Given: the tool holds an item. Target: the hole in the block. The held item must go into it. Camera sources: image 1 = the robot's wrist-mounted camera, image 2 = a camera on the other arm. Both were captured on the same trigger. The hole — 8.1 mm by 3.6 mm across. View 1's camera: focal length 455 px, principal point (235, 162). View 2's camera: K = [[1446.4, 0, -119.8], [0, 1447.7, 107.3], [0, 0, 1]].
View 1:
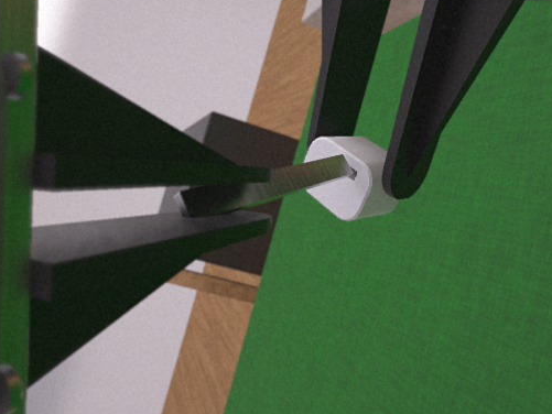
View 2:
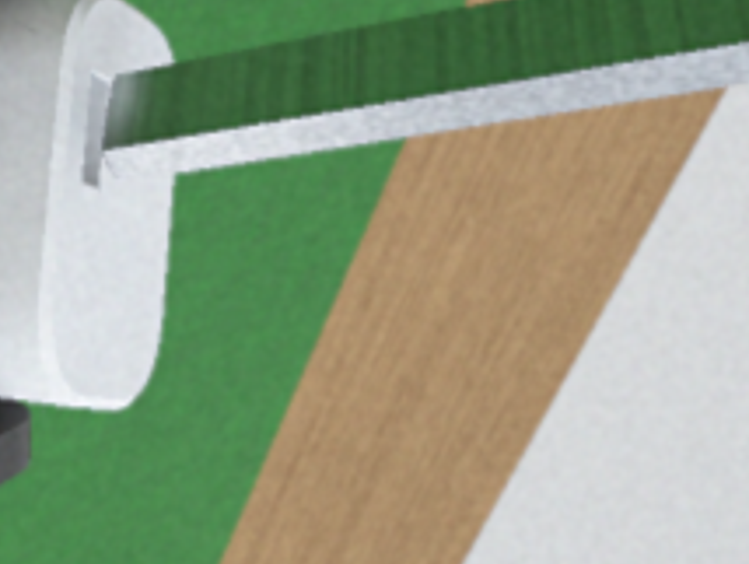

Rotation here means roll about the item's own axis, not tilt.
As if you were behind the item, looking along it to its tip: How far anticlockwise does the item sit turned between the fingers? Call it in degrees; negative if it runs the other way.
30

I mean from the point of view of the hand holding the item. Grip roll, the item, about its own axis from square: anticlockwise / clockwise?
anticlockwise

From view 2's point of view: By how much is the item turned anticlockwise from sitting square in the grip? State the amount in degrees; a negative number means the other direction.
30

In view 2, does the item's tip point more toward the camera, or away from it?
away

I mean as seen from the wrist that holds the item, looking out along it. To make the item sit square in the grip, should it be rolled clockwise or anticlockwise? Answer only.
clockwise
